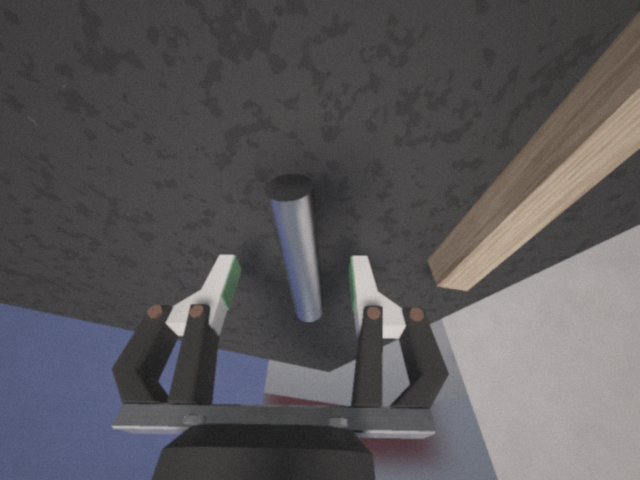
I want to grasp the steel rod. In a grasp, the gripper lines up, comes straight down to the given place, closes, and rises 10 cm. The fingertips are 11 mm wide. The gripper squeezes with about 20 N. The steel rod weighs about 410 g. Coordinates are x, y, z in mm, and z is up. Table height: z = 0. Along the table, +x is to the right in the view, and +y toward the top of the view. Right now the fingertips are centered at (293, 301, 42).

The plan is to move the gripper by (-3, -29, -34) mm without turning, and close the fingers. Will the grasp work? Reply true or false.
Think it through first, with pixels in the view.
Open fingertips: (258, 249) and (337, 250)
Their height above the table: 7 mm
Way in: clear.
The fingers overlap it by 16 mm from their tips.
Width at the pads: 23 mm
Once gripped, the pads press on it head-on.
Weight: about 410 g
Center of mass: (301, 263), 8 mm horizontally from the middle of where it's gripped
The pads can hold that.
Answer: true

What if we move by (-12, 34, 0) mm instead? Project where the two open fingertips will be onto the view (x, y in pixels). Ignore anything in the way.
(183, 202) and (324, 203)

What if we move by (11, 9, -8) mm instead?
(262, 237) and (375, 237)
